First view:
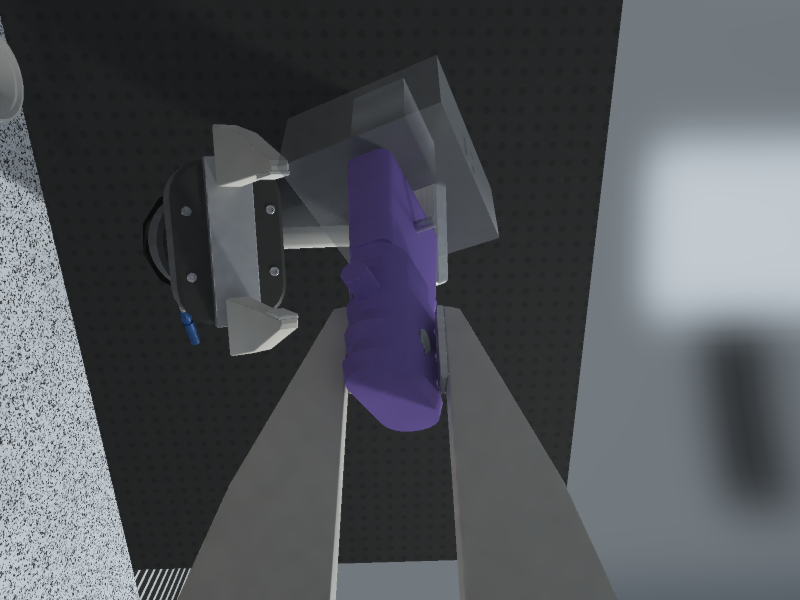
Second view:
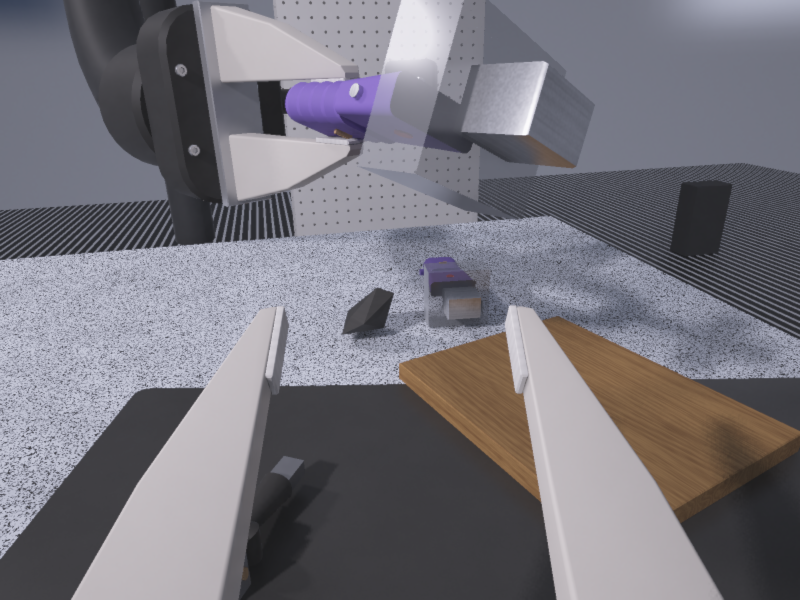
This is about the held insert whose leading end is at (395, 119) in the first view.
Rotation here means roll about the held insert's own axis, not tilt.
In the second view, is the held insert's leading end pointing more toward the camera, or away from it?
toward
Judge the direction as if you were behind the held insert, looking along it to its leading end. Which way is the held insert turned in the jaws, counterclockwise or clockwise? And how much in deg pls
24 degrees counterclockwise
